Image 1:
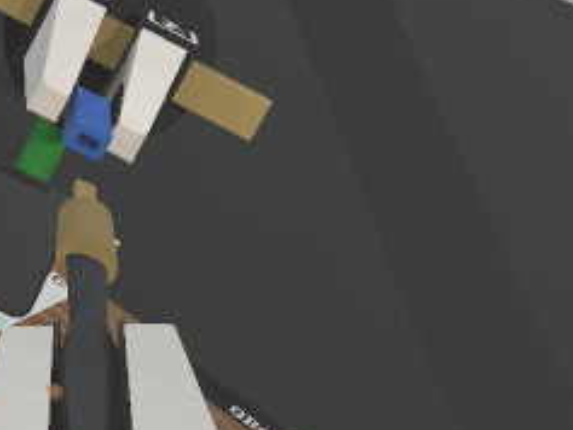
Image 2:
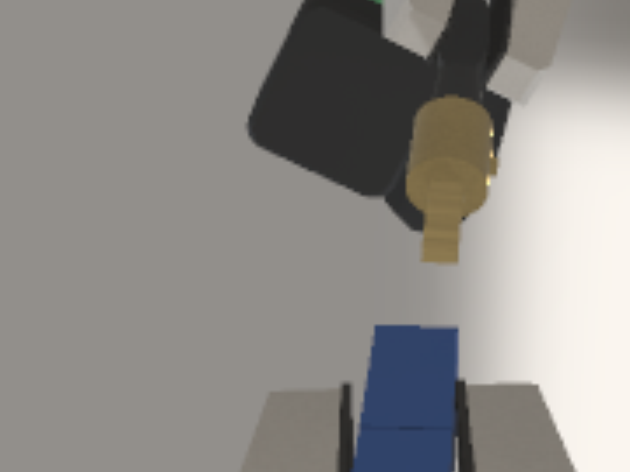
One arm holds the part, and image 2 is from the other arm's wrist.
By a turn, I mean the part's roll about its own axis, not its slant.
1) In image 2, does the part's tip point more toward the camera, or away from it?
toward

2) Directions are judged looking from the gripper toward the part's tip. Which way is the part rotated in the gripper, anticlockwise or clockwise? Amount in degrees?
clockwise, 24 degrees

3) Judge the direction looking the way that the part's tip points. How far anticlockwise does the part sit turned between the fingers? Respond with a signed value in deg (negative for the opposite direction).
-24

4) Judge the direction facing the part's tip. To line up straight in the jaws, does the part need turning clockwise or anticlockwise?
clockwise
